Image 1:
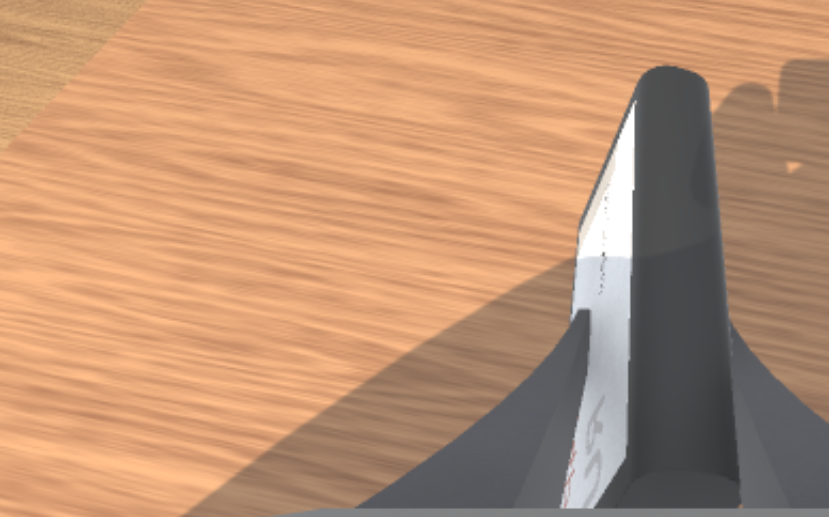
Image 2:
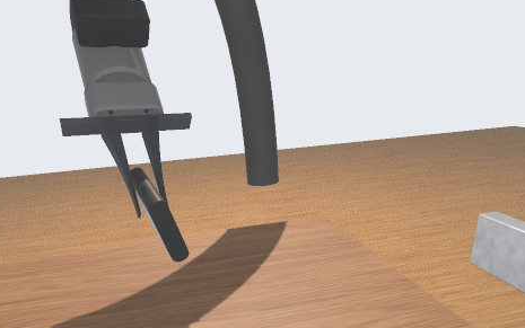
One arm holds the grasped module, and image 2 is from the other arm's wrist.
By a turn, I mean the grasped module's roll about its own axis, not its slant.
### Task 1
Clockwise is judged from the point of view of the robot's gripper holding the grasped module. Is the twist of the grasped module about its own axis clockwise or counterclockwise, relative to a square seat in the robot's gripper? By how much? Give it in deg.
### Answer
Clockwise, 18.8°
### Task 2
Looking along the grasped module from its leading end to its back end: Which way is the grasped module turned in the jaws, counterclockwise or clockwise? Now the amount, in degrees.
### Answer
Counterclockwise, 18.8°
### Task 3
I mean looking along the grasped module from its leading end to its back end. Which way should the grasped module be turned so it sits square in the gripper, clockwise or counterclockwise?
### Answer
Clockwise
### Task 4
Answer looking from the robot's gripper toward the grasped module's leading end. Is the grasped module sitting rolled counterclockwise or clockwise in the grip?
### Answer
Clockwise
